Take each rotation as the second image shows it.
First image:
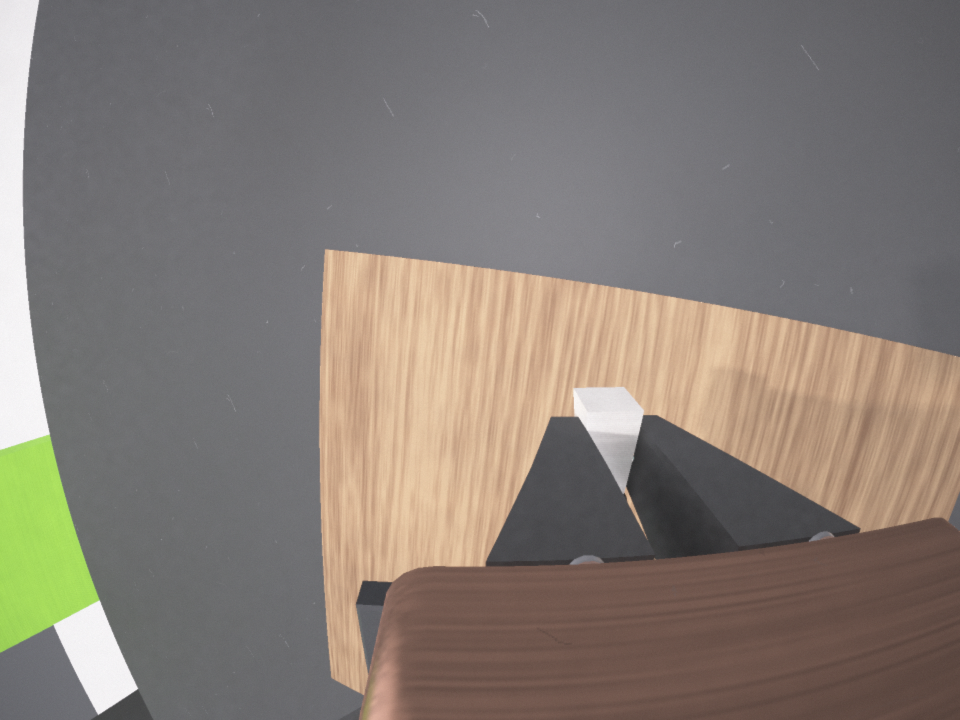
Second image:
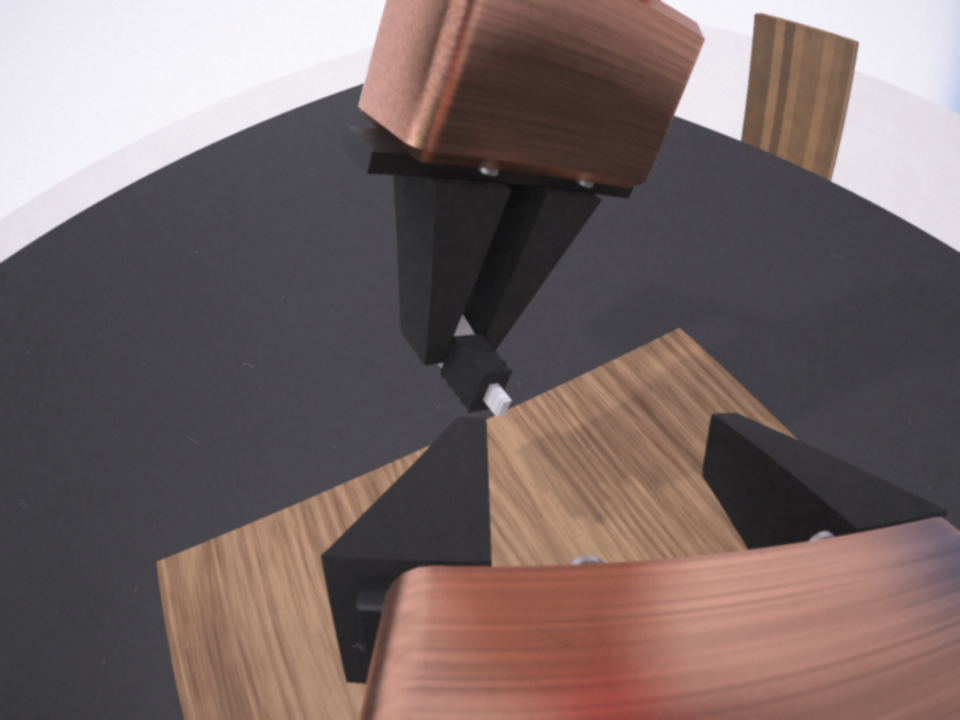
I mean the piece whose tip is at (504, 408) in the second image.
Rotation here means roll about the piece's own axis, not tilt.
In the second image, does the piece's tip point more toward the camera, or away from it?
toward
